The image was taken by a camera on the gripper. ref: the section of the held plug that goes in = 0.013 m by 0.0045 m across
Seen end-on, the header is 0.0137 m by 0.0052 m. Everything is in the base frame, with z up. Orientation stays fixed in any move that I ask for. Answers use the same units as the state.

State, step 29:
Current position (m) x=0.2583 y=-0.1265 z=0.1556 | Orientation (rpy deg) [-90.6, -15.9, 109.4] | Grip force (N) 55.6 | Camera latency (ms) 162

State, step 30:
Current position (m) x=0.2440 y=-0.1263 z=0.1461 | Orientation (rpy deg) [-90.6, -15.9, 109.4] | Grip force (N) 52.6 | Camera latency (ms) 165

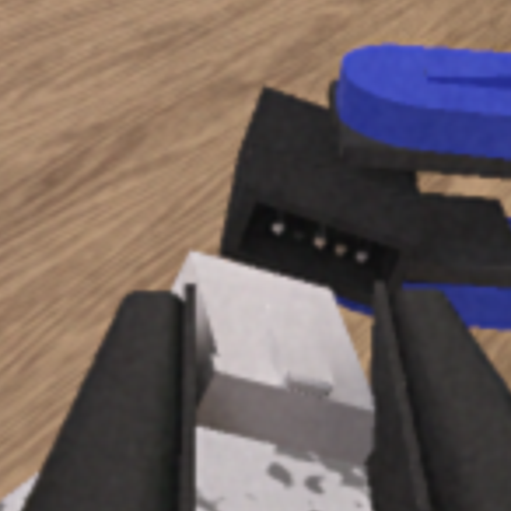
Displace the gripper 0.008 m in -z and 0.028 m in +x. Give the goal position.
x=0.2720 y=-0.1263 z=0.1381

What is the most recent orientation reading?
[-90.6, -15.9, 109.4]

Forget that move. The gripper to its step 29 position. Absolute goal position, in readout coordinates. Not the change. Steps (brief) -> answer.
Now at x=0.2440 y=-0.1263 z=0.1461
Move by x=0.0143 y=-0.0002 z=0.0095
x: 0.2440 + 0.0143 = 0.2583
y: -0.1263 - 0.0002 = -0.1265
z: 0.1461 + 0.0095 = 0.1556
=> x=0.2583 y=-0.1265 z=0.1556
